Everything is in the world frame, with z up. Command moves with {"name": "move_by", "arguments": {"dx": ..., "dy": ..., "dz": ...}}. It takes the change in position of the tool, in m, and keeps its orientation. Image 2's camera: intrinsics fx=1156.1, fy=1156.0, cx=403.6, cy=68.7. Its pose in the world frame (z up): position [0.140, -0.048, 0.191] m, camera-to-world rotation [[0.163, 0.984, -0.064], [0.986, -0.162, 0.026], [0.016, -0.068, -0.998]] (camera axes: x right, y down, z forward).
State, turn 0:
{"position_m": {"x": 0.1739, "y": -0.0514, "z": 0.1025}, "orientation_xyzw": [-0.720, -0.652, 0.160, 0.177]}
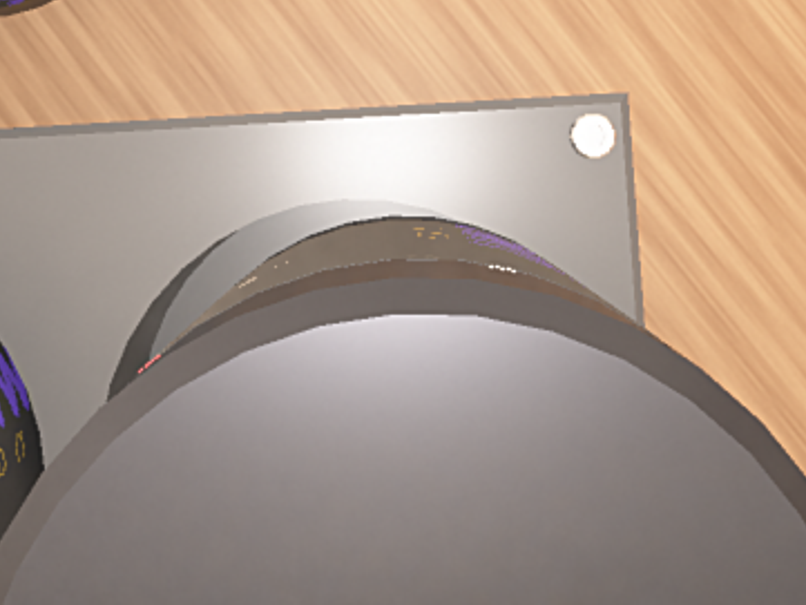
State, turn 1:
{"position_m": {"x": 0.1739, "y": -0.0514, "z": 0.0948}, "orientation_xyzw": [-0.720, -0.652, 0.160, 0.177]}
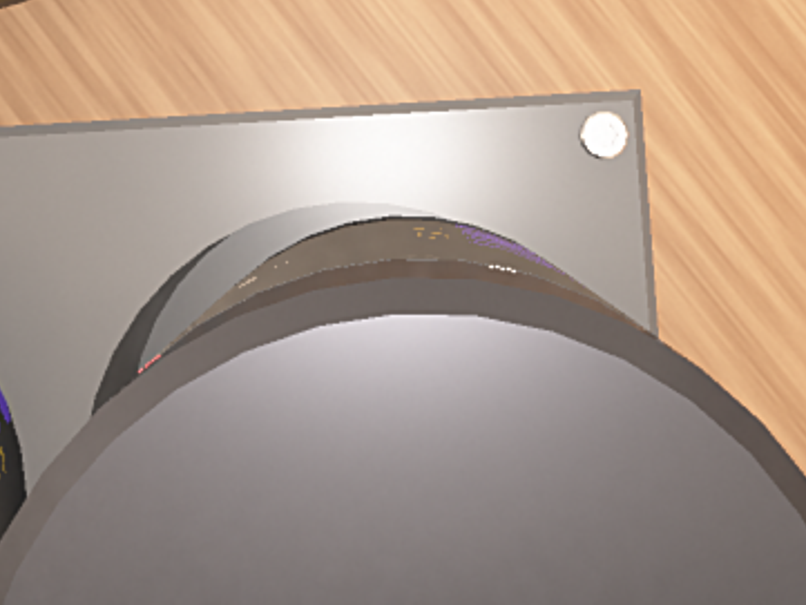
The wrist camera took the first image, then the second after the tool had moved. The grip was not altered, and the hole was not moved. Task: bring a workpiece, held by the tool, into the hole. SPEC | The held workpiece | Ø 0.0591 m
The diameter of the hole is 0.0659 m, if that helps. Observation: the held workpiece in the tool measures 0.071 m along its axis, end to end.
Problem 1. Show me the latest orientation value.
[-0.720, -0.652, 0.160, 0.177]
